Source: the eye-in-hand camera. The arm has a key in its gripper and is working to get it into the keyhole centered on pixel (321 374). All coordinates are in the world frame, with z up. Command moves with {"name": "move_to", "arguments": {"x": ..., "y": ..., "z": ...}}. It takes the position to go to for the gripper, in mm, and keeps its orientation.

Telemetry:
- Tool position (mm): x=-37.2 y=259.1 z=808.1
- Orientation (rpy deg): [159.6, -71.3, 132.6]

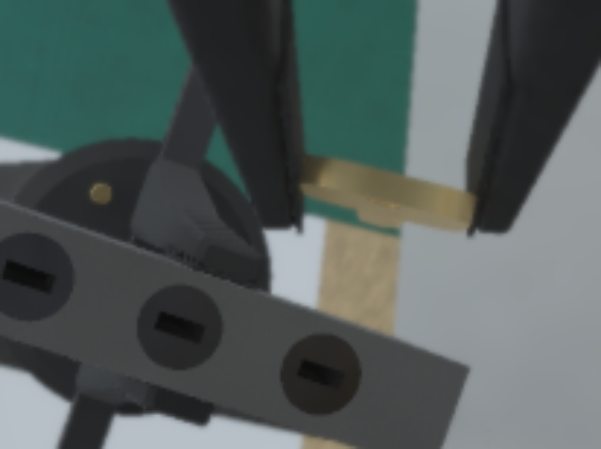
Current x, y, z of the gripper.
x=-37.2 y=259.1 z=808.1
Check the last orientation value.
[159.6, -71.3, 132.6]
